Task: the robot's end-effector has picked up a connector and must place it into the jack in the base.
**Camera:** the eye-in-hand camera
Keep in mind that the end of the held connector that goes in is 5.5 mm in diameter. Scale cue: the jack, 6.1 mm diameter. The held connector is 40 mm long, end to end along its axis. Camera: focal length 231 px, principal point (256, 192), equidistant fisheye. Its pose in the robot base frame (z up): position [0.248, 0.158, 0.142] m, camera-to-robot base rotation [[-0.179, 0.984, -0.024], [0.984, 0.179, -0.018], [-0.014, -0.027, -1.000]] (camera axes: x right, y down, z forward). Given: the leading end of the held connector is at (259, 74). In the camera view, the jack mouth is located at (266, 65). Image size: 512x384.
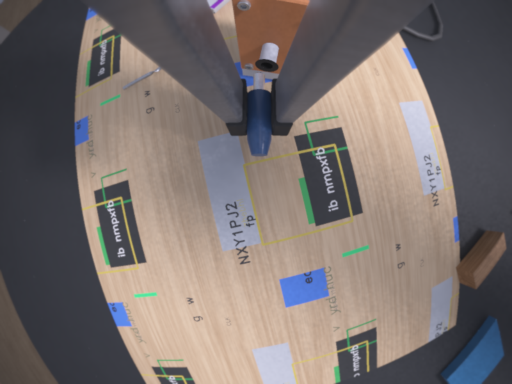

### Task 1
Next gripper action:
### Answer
Tilt the connector's rear end 10 deg to the left, pivoting on its tip. Move the connector 2.8 mm to the right and 2.2 mm away from the viewer. Then slide it straight in.
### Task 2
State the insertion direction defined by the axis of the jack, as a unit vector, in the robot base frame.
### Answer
[-1.00, 0.00, 0.00]
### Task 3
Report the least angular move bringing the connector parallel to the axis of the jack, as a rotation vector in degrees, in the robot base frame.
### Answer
[0, -1, -10]
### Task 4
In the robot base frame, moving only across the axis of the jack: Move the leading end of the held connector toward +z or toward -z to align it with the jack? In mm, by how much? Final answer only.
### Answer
-z, 2.5 mm
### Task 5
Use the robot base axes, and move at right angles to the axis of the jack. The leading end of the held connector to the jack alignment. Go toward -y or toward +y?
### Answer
+y
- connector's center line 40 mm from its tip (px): (259, 154)
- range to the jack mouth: 12.1 cm
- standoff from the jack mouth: 7.3 mm
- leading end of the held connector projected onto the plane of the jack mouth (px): (261, 62)
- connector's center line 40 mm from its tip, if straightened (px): (242, 152)
